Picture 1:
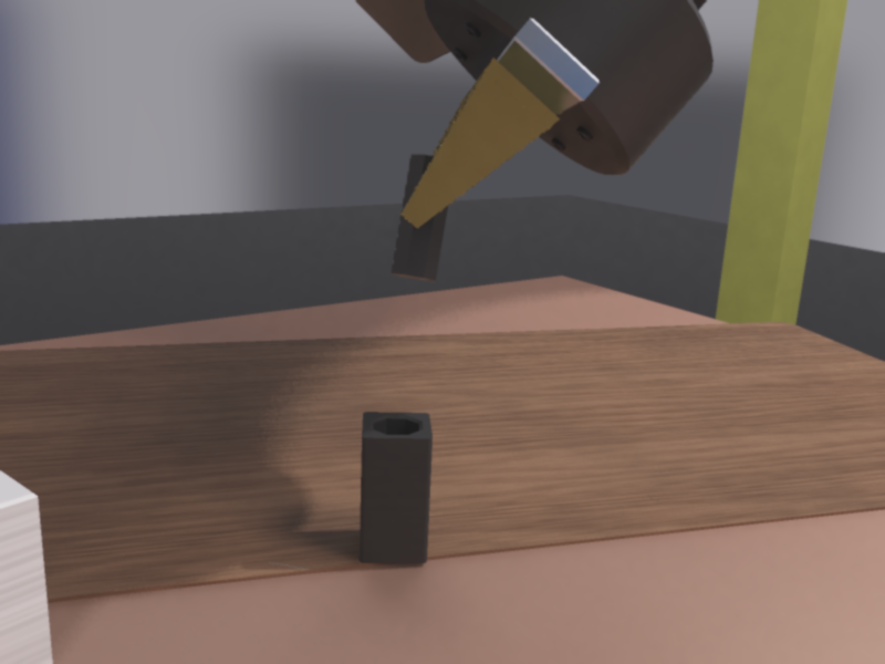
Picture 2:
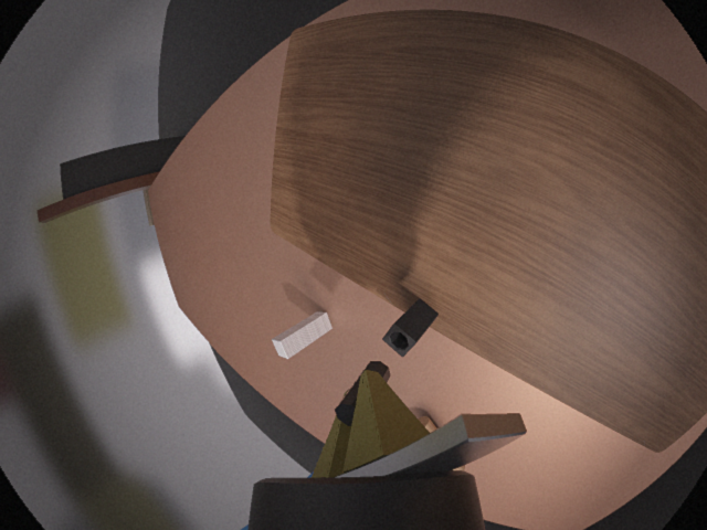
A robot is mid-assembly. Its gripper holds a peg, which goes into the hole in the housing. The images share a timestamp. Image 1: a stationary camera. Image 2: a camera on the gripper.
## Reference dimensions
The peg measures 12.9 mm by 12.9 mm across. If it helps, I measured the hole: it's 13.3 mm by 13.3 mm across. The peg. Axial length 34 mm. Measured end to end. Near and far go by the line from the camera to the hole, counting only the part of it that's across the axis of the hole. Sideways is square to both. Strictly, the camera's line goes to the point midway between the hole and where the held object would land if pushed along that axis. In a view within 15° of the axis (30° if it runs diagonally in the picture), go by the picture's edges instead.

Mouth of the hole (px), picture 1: [396, 424]
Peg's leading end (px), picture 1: [413, 277]
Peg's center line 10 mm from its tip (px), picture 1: [418, 243]
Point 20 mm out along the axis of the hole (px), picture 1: [399, 358]
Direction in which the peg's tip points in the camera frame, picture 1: [-0.17, 0.99, 0.00]
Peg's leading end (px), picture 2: [377, 371]
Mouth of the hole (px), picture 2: [398, 341]
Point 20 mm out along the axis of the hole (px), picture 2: [381, 358]
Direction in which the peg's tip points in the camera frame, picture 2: [0.41, -0.20, 0.89]
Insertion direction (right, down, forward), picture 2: [0.62, -0.32, 0.72]
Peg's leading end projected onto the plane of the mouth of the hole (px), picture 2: [413, 332]
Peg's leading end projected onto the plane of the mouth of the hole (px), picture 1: [408, 406]
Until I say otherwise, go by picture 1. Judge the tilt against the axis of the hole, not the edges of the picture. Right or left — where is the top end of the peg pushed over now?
It is pushed over to the right.
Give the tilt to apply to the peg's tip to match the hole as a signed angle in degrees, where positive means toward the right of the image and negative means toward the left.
+8°
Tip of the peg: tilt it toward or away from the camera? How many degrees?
Away, 16°
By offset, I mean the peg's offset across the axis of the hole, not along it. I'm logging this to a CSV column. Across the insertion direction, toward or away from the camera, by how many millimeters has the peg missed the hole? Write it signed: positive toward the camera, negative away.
-15.1
